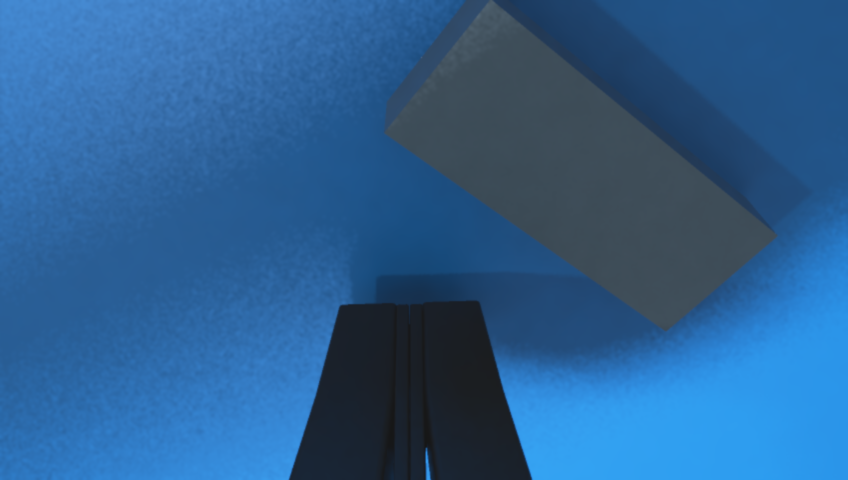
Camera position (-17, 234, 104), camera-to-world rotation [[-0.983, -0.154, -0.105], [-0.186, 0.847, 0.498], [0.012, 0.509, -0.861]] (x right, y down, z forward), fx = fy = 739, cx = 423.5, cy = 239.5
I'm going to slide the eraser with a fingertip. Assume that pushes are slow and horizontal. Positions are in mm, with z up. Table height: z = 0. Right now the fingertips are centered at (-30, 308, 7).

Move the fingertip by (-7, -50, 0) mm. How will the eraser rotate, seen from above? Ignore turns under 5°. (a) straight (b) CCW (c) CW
c

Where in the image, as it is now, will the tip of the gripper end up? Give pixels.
(528, 38)

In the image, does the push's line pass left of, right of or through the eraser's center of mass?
Left of it
